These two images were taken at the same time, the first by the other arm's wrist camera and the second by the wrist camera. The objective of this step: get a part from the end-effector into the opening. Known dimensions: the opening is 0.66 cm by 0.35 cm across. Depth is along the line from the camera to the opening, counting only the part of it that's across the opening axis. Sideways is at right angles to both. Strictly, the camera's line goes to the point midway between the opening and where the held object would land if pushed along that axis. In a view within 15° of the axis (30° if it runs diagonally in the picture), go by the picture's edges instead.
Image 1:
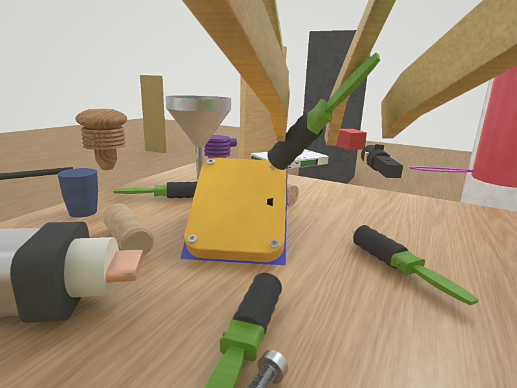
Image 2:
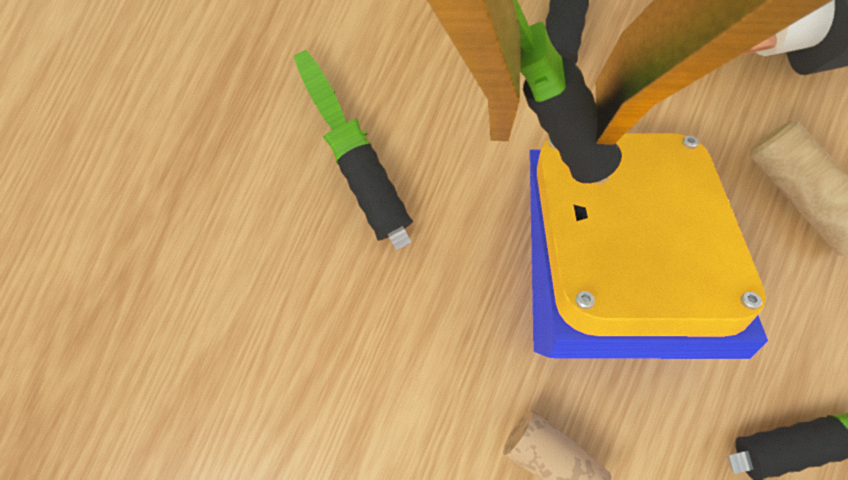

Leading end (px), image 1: (271, 165)
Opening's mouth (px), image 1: (269, 201)
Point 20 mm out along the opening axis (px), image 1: (270, 178)
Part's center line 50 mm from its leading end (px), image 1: (332, 103)
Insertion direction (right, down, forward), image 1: [0.00, 0.66, 0.75]
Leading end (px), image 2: (603, 176)
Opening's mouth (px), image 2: (580, 212)
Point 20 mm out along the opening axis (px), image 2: (596, 165)
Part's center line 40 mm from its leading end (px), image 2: (541, 64)
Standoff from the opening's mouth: 23 mm
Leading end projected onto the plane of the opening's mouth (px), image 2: (584, 230)
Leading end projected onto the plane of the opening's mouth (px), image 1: (270, 193)
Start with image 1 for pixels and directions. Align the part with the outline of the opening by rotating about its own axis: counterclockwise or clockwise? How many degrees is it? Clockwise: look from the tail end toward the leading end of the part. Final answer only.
Counterclockwise, 3°
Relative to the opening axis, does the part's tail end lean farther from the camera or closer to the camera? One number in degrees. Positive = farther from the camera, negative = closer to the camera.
-2
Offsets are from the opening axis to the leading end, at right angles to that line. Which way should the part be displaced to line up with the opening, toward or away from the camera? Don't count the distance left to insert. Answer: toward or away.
toward
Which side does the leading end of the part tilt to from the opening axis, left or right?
Left
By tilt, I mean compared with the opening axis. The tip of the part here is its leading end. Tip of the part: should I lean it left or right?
Right.
